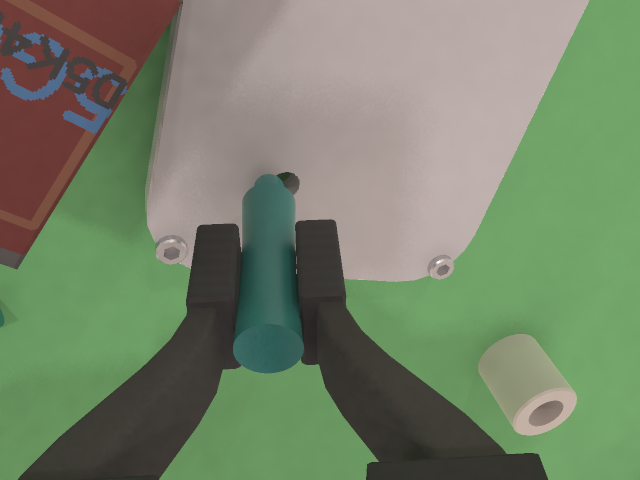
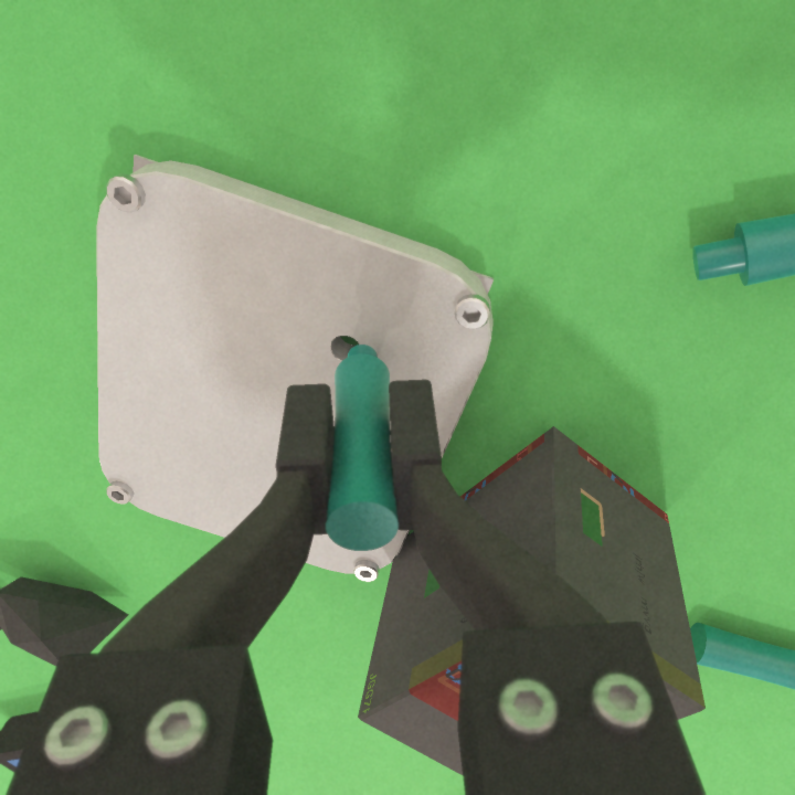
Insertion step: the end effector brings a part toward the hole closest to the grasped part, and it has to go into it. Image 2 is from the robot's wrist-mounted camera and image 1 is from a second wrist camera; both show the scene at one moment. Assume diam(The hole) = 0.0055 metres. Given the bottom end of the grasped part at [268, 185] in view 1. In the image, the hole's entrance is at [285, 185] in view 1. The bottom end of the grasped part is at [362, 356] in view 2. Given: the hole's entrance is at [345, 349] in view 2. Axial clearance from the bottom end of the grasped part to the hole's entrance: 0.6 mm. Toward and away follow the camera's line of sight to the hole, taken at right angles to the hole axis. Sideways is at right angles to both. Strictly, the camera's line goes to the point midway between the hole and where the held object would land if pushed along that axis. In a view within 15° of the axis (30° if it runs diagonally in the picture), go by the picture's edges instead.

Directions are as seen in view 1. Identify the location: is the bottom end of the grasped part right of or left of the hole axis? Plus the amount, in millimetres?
2.7 mm left
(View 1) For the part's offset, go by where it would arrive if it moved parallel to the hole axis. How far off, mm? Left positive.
2.7 mm
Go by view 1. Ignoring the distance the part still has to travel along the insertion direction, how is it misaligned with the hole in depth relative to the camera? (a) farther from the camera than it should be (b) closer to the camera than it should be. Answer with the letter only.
b
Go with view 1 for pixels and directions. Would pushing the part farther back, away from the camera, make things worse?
No
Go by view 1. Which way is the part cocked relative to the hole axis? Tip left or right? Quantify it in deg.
12° right
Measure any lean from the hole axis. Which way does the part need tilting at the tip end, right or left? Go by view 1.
Left
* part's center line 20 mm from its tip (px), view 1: [268, 254]
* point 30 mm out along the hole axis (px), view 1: [331, 289]
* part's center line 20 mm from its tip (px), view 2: [362, 428]
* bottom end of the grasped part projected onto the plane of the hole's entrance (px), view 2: [363, 354]
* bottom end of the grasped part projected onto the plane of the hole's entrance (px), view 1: [268, 184]
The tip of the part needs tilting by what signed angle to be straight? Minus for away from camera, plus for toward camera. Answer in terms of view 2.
+5°
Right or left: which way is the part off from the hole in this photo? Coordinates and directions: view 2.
It's off to the right.
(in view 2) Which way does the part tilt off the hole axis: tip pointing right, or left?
left
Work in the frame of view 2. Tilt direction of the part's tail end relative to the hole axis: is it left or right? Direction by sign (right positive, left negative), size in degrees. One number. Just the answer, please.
11
